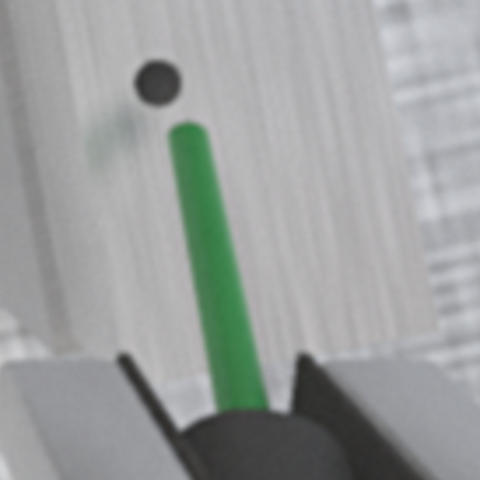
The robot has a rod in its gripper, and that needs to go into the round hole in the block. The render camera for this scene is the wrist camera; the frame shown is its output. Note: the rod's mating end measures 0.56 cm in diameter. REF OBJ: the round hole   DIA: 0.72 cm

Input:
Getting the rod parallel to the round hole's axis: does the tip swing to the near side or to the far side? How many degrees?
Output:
6° to the near side
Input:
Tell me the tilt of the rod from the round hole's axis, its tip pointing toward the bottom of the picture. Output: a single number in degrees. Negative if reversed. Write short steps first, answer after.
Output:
Tip at (187, 137)
50 mm back along its center line: (247, 429)
If it were straight, that would be at (397, 200)
The difference has a component of 269.4 px toward the bottom of the picture
At about 9.84 px/mm, that's 269.4 / 9.84 = 27.4 mm
Its rear end leans asin(27.4 / 50) = 33° that way, so its tip points toward the top of the picture
So: -33
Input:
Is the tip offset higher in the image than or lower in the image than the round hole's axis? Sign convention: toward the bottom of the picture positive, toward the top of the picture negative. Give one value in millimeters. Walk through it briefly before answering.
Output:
Tip at (187, 137), round hole at (158, 83)
Gap along the axis ≈ 10.7 mm
Pushed straight in, it lands at (157, 128)
Its miss has a component of 44.1 px toward the bottom of the picture
Scale that way ≈ 6.82 px/mm
Offset = 44.1 / 6.82 = 6.5 mm
So: +6.5
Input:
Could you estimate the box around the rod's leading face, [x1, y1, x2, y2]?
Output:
[166, 121, 209, 154]
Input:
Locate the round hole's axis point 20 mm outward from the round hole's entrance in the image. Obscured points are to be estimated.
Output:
(217, 95)
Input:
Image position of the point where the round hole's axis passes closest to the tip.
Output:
(188, 89)
